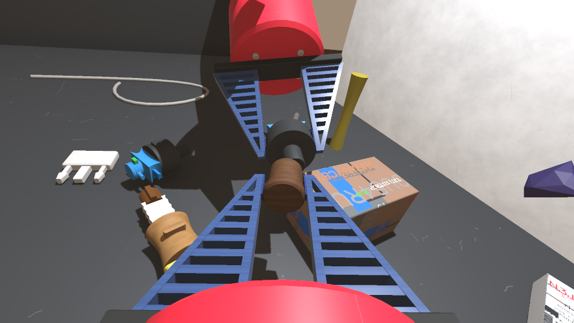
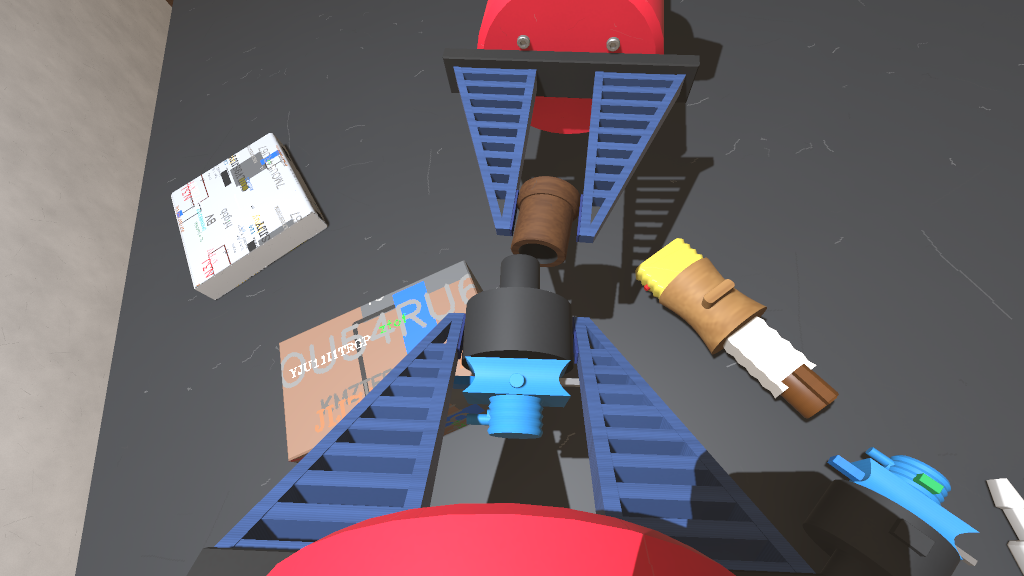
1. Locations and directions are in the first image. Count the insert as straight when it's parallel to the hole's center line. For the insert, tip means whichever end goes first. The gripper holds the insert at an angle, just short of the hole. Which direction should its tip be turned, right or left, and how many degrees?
Left, 9.8 degrees
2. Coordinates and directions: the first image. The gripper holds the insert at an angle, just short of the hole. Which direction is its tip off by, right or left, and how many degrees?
Right, 9.8 degrees
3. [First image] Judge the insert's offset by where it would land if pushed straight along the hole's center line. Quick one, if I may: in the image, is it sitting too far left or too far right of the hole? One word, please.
right
